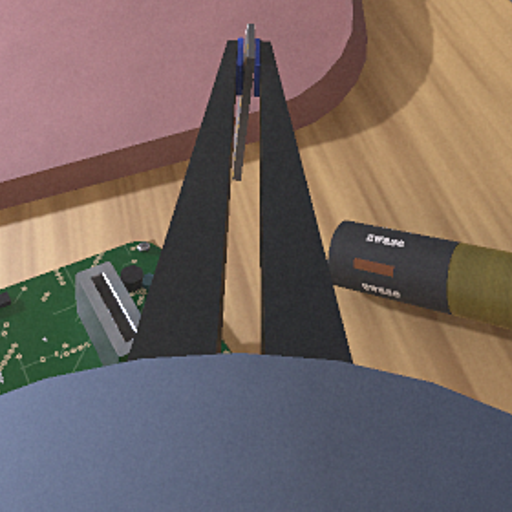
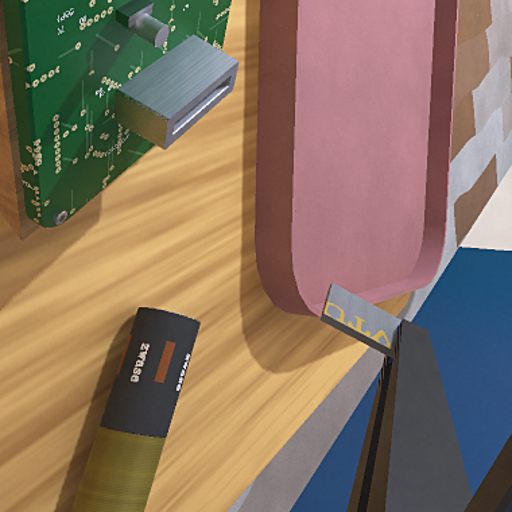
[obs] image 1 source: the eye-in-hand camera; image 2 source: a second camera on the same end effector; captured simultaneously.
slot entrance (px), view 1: [113, 305]
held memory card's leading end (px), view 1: [237, 156]
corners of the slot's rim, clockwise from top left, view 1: [91, 277], [102, 273], [138, 336], [126, 341]
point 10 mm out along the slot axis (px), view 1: [114, 278]
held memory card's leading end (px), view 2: [326, 300]
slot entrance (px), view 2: [203, 103]
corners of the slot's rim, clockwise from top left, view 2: [175, 123], [230, 76], [228, 86], [173, 133]
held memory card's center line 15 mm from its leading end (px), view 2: [372, 325]
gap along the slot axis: 0.0528 m
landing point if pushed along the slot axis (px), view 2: [156, 204]
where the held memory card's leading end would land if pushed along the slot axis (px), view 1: [223, 311]
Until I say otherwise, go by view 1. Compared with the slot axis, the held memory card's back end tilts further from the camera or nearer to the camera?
further
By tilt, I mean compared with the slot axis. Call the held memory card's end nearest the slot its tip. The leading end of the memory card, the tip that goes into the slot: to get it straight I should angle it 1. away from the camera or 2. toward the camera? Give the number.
1
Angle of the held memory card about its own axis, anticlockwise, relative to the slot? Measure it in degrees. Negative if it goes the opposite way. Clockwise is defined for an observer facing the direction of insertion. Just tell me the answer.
-33
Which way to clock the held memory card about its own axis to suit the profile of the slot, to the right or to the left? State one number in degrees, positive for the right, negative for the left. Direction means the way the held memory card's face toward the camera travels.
33
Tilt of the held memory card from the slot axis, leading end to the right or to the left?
left
